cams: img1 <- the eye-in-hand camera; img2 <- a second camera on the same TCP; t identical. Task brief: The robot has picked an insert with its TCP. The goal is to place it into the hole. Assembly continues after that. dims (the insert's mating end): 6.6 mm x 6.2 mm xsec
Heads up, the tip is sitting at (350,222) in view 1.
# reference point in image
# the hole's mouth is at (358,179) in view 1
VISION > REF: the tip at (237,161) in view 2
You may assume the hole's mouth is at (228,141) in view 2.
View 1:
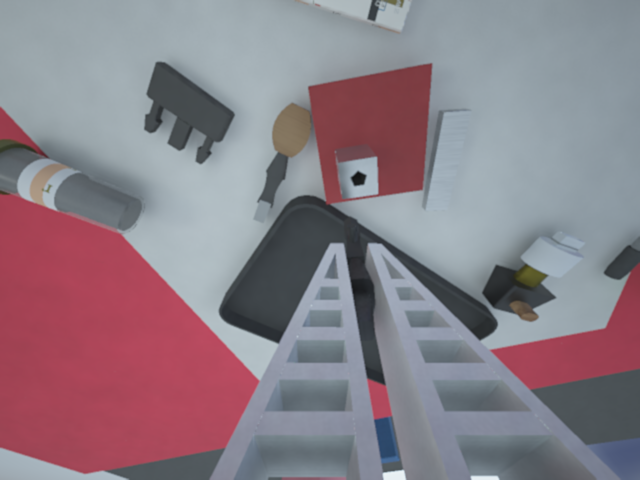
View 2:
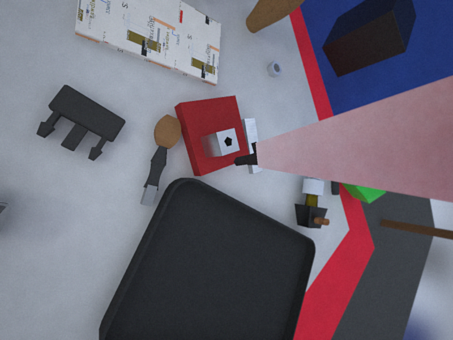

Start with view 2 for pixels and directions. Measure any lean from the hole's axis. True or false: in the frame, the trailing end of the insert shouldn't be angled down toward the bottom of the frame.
False

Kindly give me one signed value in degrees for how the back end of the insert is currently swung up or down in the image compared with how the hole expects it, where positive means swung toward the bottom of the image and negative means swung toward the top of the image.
-4°

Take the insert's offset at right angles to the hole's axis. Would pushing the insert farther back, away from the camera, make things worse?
No

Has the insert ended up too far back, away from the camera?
No

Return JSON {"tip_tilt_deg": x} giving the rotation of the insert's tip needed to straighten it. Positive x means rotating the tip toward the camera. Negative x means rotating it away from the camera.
{"tip_tilt_deg": 3}

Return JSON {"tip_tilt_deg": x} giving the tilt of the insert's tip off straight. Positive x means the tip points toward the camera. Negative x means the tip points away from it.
{"tip_tilt_deg": -3}
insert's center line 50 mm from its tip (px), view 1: (359,292)
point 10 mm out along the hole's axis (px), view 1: (361,186)
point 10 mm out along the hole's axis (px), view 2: (235,140)
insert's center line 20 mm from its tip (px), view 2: (253,158)
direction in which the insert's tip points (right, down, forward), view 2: [-0.50, 0.06, 0.87]
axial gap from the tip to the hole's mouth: 14.0 mm
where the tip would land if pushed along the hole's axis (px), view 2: (226,162)
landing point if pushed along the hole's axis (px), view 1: (347,209)
